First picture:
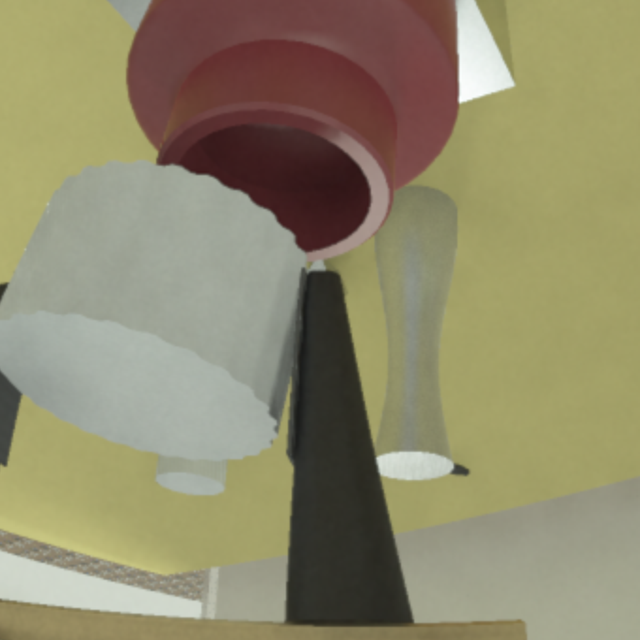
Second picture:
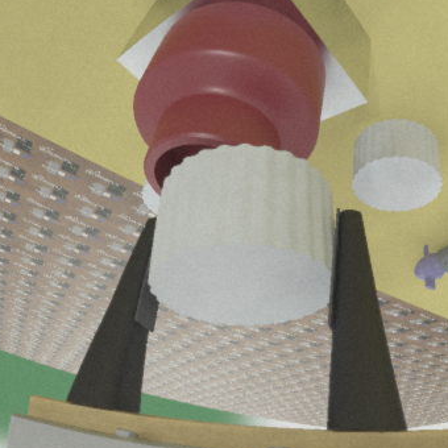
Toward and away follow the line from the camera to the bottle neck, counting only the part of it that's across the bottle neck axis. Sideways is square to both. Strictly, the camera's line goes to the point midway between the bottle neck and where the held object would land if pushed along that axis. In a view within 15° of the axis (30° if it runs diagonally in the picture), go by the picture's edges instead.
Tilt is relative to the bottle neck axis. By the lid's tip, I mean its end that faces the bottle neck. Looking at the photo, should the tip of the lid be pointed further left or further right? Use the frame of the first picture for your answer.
It should be pointed further left.
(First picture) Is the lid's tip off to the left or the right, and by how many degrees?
The right, 7°
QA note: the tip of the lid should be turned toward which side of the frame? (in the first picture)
Left
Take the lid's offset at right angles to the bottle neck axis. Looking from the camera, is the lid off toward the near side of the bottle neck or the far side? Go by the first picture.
Far side
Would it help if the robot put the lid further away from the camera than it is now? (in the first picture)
No
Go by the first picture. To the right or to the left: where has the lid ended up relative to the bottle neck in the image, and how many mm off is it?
To the left, 13.3 mm
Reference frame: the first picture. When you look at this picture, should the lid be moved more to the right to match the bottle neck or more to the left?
right
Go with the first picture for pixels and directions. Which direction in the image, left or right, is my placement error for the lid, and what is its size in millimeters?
Left, 13.3 mm
